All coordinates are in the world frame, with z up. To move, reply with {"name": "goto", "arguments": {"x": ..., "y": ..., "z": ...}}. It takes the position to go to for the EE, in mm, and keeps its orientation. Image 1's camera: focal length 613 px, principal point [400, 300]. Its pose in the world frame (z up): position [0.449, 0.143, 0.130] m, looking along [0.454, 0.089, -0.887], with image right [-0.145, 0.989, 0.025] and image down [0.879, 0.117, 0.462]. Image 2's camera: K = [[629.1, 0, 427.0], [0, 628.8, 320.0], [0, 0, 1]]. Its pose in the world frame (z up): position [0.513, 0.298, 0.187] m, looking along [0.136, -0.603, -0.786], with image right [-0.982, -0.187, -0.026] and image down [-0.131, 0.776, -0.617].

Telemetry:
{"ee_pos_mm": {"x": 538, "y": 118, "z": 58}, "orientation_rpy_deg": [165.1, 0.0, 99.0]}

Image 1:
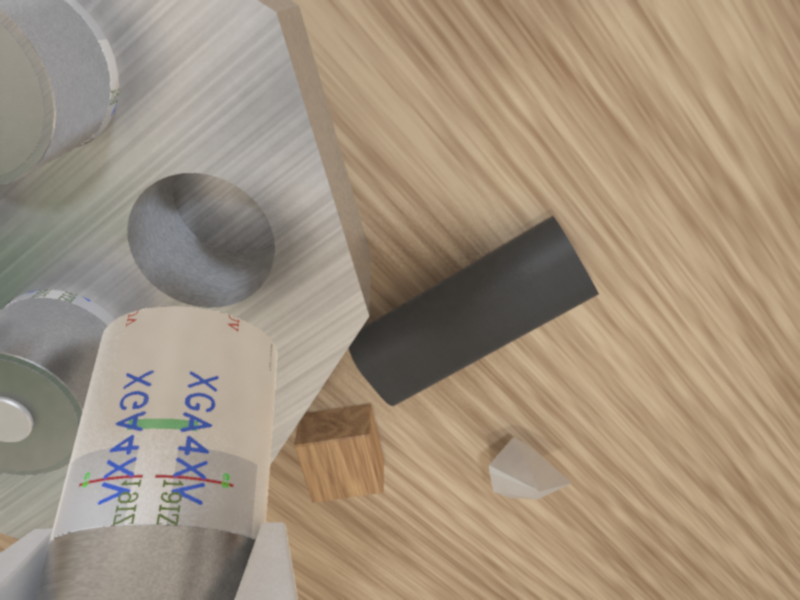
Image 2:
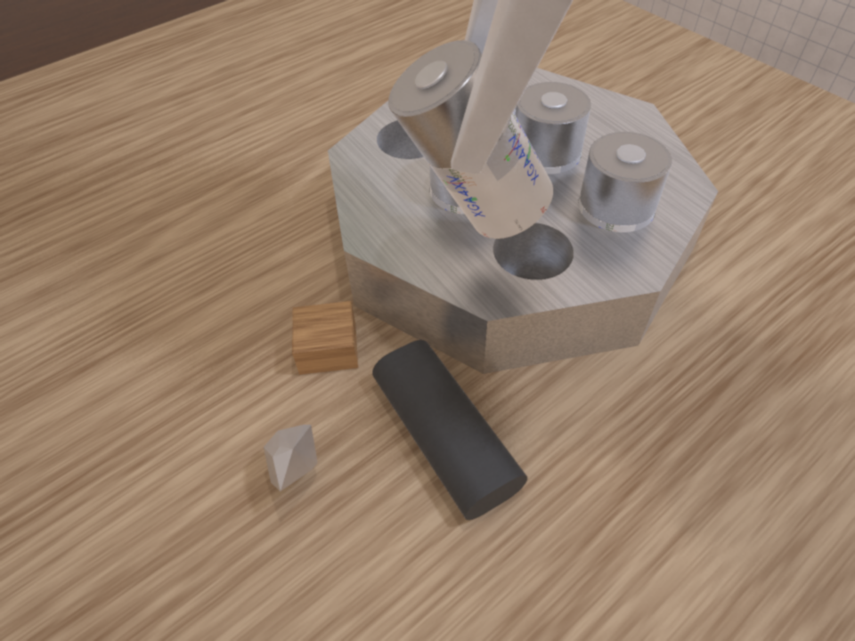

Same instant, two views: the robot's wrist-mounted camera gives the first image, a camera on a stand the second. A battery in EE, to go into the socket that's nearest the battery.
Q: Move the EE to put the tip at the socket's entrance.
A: {"name": "goto", "arguments": {"x": 528, "y": 112, "z": 30}}
